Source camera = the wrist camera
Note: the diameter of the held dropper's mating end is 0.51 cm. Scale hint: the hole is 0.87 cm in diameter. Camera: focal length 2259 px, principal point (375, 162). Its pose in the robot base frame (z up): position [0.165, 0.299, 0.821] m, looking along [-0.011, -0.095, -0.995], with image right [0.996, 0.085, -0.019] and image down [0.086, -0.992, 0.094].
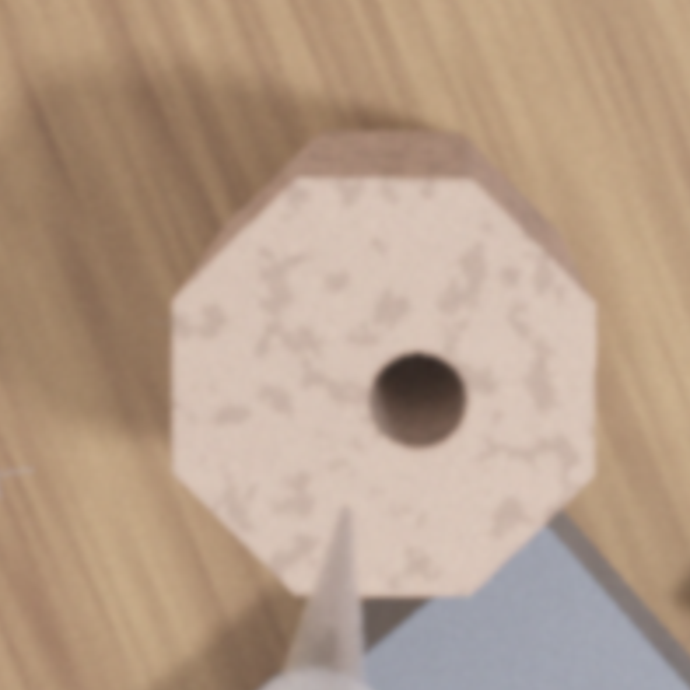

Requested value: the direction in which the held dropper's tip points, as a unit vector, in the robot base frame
[0.00, 0.00, -1.00]
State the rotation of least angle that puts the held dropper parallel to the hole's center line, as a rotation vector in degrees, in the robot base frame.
[0, 0, 0]
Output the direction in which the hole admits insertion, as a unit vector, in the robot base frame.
[0.00, 0.00, -1.00]
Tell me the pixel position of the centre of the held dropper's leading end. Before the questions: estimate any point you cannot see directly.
(345, 513)
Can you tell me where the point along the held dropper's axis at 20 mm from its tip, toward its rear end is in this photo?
(334, 597)
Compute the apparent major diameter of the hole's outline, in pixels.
101
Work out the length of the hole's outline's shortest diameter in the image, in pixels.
99
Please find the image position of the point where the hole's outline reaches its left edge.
(367, 400)
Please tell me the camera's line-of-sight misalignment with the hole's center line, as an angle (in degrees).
11
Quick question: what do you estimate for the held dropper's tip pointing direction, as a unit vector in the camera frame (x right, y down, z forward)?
[0.02, -0.09, 1.00]
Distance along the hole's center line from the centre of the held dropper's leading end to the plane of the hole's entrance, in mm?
Hard to tell when looking along the axis: roughly 23 to 44 mm. A side view would settle it.
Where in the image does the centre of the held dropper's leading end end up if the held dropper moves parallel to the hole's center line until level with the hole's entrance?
(360, 396)
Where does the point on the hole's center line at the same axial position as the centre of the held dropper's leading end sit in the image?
(418, 518)
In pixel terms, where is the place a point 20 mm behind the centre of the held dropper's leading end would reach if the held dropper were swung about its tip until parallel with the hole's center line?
(334, 597)
